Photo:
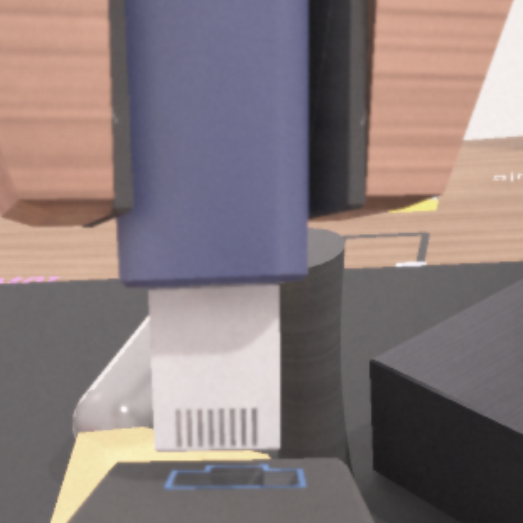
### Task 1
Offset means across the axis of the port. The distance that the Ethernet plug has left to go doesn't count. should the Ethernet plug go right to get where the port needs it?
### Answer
yes
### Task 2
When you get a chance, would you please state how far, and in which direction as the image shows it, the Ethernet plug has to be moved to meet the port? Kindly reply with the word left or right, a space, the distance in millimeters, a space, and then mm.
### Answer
right 1.5 mm
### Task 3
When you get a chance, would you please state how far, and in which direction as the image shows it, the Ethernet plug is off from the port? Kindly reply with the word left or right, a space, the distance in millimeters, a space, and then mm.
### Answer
left 1.5 mm
